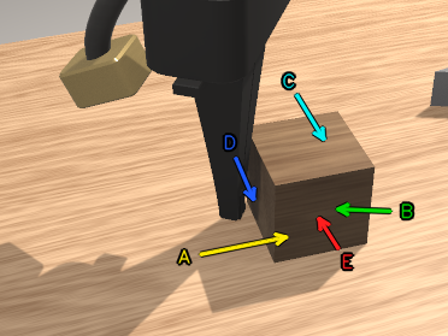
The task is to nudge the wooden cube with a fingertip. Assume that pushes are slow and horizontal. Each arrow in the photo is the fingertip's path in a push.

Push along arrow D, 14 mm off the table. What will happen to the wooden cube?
It slides, and turns counterclockwise by about 30° (seen from above).
